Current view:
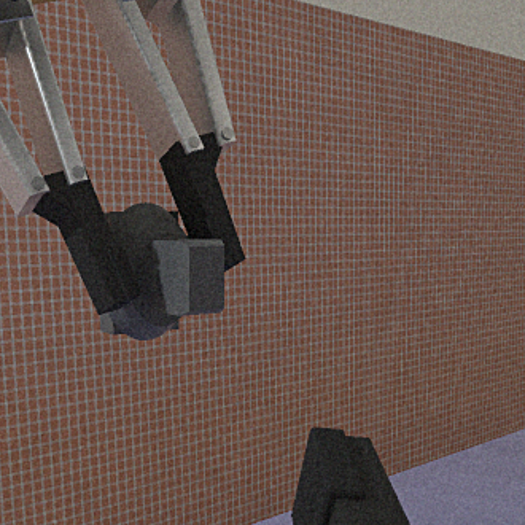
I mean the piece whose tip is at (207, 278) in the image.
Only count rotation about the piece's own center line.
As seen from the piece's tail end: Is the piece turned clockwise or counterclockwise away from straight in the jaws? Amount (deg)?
Counterclockwise, 14°
